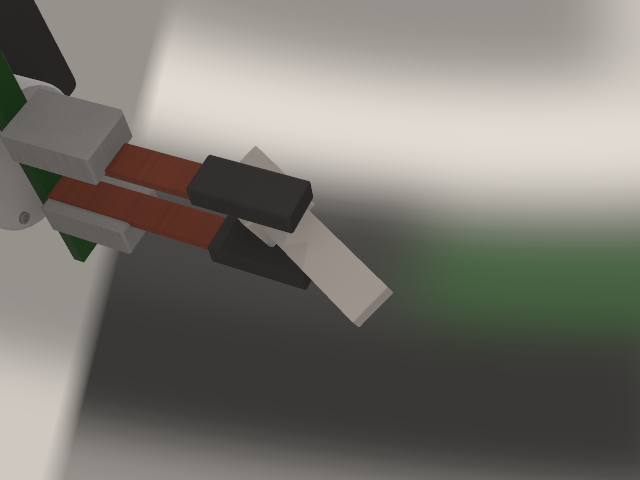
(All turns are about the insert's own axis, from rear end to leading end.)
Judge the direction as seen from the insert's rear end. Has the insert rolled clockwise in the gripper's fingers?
Yes
